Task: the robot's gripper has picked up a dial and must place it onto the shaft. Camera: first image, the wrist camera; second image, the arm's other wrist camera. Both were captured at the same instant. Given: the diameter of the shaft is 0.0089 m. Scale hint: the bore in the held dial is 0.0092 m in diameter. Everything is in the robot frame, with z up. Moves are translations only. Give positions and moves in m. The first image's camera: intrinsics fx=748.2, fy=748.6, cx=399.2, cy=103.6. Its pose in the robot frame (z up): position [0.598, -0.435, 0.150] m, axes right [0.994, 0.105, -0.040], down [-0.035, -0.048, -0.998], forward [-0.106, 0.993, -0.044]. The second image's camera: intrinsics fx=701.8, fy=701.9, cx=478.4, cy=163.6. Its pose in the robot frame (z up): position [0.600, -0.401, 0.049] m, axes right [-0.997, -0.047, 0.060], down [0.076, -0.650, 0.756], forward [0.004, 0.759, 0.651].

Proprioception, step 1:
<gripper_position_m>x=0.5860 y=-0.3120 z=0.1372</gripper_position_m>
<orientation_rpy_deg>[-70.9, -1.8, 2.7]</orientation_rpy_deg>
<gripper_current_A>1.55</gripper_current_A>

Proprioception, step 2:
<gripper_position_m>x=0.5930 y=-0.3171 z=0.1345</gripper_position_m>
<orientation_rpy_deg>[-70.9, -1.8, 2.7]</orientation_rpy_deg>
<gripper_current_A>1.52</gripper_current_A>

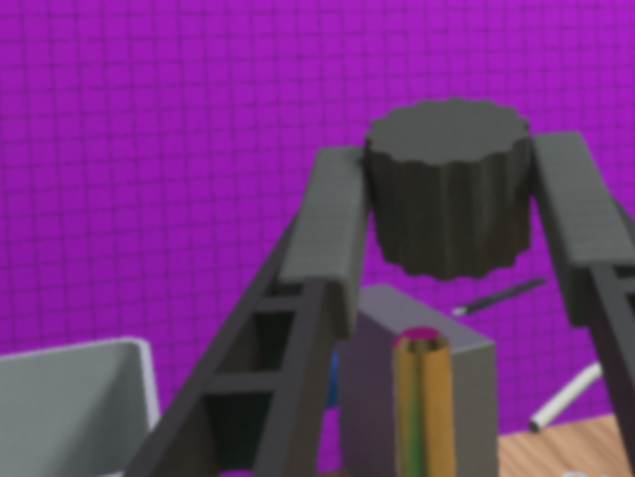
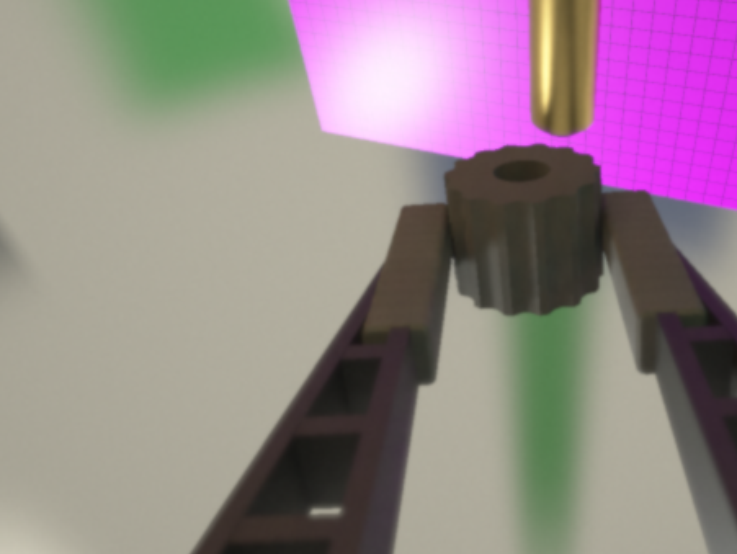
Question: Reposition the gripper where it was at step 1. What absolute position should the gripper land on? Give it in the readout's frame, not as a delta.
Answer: x=0.5860 y=-0.3120 z=0.1372
